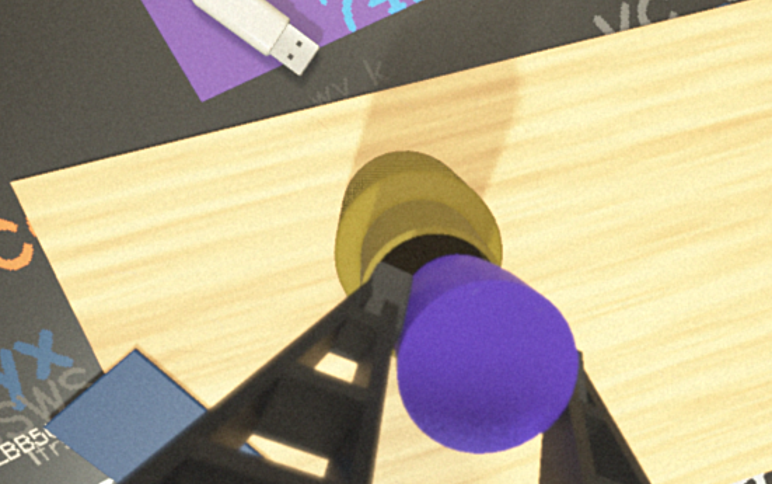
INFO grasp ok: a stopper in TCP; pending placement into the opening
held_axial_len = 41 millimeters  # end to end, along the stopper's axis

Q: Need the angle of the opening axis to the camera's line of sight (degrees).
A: 17

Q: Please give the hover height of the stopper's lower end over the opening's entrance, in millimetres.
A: 5.6

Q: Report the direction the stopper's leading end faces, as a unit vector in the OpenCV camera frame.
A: [-0.24, -0.28, 0.93]

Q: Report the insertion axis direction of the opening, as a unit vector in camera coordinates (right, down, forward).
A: [-0.22, -0.31, 0.92]

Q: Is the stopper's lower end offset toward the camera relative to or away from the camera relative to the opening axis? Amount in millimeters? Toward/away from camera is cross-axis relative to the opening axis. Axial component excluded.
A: 2.5 mm away

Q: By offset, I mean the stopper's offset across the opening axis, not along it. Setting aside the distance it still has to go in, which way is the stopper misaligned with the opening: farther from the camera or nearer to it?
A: Farther

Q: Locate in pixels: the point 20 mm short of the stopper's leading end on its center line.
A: [471, 335]

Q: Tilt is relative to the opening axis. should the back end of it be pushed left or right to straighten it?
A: left

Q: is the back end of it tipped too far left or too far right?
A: right

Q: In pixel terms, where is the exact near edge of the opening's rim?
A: [411, 237]

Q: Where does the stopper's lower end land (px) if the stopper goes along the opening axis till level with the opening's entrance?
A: [454, 303]

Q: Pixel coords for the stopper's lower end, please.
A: [457, 310]

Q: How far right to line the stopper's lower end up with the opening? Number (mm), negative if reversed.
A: -3.9

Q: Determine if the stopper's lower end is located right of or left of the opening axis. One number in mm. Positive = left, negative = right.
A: -3.9

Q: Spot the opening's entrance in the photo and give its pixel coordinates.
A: [435, 299]
